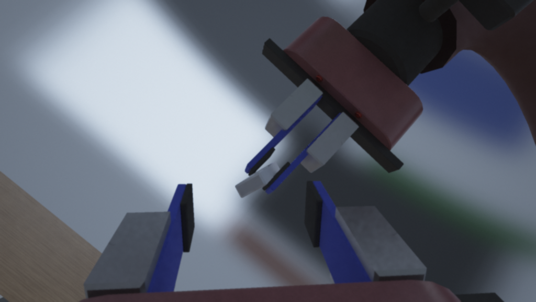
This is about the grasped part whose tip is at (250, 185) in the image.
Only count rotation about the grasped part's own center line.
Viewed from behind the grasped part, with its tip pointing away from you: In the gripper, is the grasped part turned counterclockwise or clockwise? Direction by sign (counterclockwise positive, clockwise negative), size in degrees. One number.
17
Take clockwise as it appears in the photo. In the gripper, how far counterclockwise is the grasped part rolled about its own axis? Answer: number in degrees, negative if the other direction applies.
-17
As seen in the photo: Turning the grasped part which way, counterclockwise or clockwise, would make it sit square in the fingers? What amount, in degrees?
counterclockwise, 17 degrees
